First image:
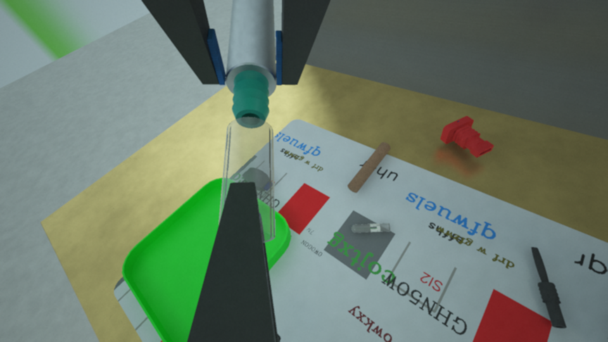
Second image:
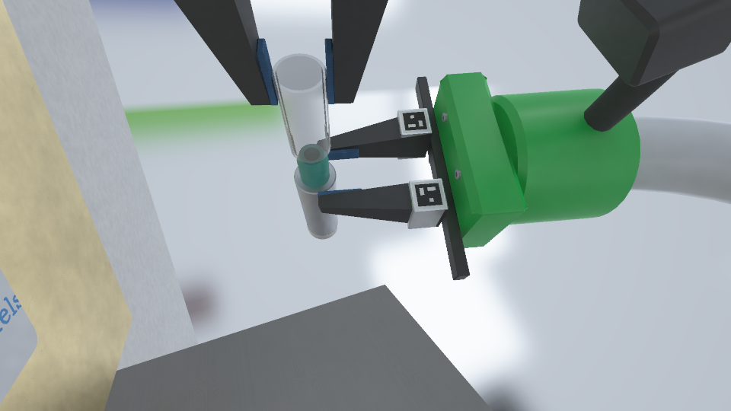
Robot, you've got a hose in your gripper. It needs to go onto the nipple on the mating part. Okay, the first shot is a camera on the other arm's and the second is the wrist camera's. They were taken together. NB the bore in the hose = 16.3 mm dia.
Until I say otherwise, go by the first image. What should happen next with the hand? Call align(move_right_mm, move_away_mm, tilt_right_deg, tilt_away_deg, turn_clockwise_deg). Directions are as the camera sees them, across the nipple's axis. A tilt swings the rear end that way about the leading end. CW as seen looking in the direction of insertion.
align(0.0, 0.1, 0, 0, 0)
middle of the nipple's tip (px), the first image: [250, 119]
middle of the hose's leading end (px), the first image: [250, 131]
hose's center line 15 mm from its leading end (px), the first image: [249, 162]
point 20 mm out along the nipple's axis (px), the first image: [249, 160]
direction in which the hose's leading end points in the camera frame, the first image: [-0.07, -0.88, 0.47]
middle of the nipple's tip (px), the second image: [311, 154]
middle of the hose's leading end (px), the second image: [310, 146]
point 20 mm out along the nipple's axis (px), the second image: [307, 128]
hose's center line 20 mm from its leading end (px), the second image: [306, 118]
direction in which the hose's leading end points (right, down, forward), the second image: [-0.07, 0.42, 0.91]
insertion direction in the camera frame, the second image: [-0.07, 0.41, 0.91]
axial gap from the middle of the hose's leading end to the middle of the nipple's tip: 6.4 mm
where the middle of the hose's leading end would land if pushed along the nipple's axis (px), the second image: [311, 154]
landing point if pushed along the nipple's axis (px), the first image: [250, 119]
